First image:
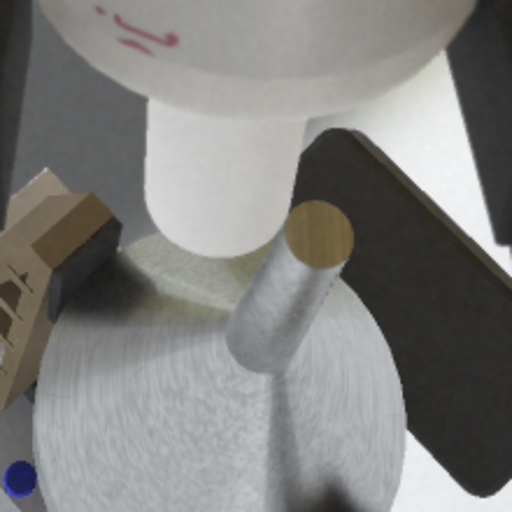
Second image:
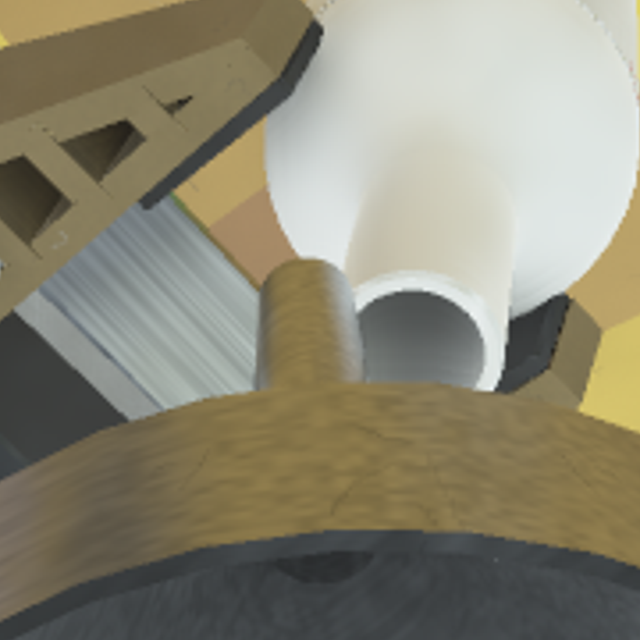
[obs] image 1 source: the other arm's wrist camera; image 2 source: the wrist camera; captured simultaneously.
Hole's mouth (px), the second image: [413, 355]
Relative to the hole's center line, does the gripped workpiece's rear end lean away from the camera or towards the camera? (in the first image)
Away
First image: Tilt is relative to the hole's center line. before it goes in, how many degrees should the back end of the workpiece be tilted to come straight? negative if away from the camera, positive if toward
+7°
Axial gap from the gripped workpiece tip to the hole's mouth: 5.8 mm
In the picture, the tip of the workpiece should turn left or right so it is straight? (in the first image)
left
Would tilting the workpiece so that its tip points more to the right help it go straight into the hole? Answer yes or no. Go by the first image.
no
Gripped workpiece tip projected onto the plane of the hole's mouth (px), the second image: [316, 264]
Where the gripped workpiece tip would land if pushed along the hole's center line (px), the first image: [327, 200]
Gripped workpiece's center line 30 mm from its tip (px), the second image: [322, 538]
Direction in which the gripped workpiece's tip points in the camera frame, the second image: [0.03, -0.55, 0.83]
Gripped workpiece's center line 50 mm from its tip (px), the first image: [232, 387]
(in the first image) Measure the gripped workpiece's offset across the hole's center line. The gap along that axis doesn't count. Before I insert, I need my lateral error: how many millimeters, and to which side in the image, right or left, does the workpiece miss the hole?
9.4 mm, right
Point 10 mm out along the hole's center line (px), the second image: [400, 426]
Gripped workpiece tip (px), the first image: [319, 234]
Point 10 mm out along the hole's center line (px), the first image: [210, 249]
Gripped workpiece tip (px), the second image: [305, 301]
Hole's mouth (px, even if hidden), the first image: [217, 192]
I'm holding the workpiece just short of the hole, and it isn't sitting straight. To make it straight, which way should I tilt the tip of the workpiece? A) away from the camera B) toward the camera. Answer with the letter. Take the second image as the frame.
B
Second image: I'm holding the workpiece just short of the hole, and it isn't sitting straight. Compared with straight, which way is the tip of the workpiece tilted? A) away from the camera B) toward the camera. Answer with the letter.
A
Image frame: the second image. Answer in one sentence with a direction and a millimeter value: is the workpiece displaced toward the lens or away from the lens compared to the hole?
It is displaced 5.3 mm toward the lens.
